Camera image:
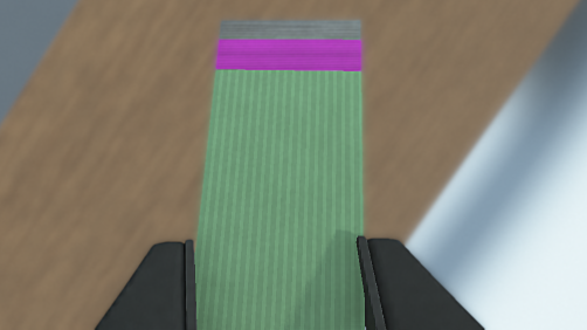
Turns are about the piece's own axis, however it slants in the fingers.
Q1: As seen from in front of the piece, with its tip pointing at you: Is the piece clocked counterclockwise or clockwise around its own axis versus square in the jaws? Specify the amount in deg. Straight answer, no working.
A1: Clockwise, 8°
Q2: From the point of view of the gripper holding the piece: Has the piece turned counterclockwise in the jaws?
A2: Yes
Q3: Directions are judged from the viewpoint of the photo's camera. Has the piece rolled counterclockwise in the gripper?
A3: Yes
